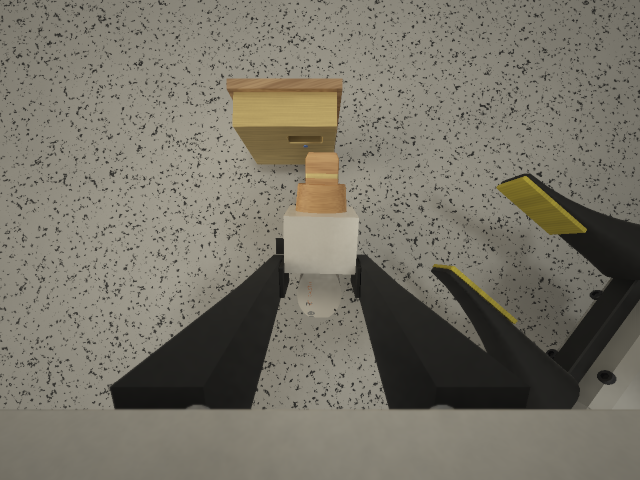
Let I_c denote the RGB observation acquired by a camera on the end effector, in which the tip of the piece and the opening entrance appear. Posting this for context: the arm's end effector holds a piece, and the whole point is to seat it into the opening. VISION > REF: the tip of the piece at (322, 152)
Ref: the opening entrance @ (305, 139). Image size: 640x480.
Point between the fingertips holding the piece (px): (319, 268)
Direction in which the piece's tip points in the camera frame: [0.02, -0.95, -0.30]
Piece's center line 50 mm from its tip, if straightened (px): (322, 265)
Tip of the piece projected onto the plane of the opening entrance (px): (322, 137)

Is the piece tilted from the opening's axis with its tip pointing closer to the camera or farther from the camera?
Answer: Closer

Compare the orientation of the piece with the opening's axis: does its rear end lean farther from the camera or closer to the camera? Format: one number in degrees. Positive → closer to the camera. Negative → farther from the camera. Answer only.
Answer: -22

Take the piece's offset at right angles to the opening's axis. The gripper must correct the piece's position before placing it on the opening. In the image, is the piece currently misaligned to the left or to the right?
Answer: To the right

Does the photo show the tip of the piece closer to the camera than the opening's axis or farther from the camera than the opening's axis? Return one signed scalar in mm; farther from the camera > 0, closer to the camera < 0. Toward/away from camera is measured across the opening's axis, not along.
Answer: -2.6

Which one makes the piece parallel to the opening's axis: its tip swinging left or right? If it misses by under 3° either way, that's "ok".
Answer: ok

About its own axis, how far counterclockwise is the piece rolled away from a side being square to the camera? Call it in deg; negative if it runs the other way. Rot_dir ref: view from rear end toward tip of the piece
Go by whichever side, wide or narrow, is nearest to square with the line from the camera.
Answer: 0
